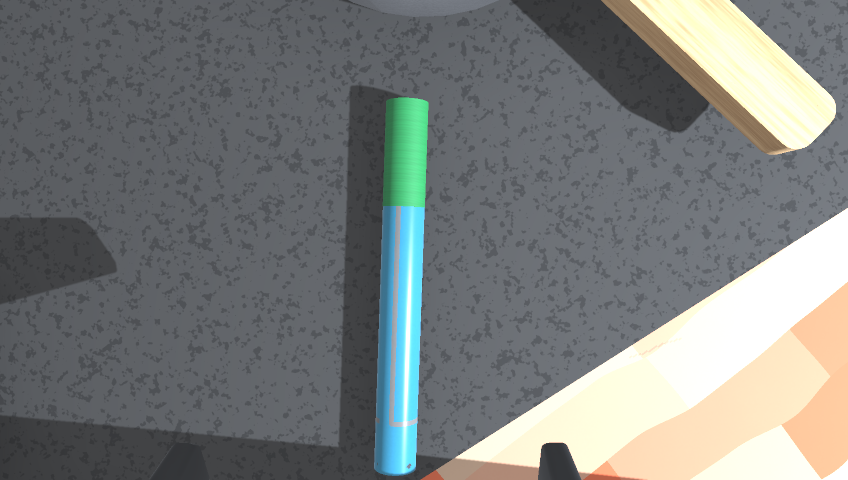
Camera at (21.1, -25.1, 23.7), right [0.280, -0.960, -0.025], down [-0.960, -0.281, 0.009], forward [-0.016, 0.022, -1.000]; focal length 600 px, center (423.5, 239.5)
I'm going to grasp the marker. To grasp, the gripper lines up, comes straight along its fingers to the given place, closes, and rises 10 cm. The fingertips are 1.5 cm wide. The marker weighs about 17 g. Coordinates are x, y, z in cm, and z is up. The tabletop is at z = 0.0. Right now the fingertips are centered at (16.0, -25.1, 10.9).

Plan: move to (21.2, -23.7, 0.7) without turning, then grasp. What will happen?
It's held firmly, and lifts cleanly.

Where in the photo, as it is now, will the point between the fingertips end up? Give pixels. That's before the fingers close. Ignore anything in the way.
(404, 221)

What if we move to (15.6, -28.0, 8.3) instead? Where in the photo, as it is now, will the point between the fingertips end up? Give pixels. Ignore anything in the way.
(484, 469)
